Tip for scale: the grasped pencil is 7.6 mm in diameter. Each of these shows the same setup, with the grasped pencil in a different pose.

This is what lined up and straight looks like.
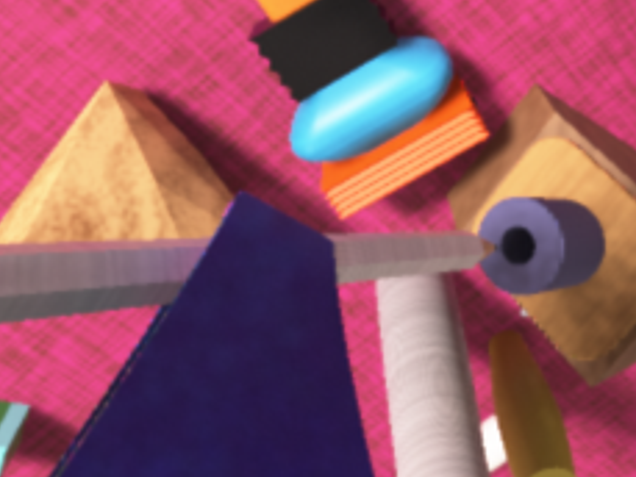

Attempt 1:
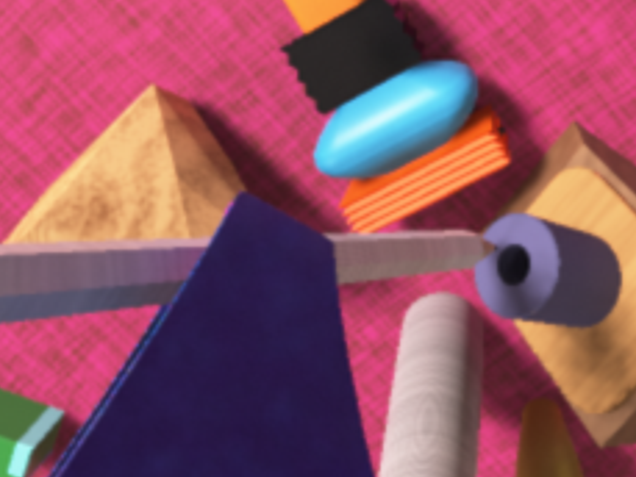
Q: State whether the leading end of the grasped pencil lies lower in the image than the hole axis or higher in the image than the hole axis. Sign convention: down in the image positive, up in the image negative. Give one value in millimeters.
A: -3

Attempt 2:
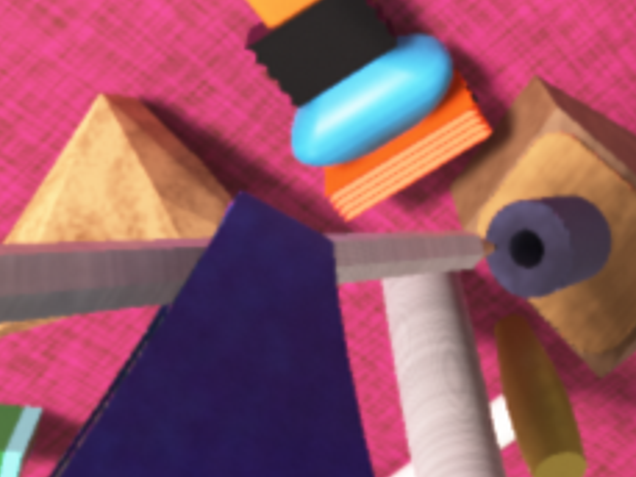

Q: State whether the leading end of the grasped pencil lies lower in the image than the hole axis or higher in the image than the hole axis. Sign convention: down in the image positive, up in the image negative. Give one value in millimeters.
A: -2
